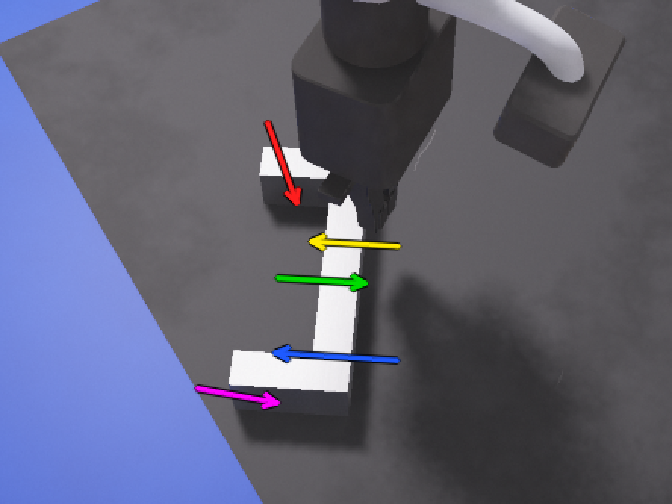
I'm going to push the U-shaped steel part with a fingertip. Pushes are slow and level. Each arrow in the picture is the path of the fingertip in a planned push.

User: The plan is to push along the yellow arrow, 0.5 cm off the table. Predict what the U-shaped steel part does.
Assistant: It slides, and turns counterclockwise by about 25° (seen from above).

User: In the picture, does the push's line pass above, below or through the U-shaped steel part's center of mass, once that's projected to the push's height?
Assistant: Above it

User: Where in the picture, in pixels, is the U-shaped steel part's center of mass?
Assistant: [322, 277]

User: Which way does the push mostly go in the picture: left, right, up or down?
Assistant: left

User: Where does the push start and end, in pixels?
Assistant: From [397, 246] to [311, 241]
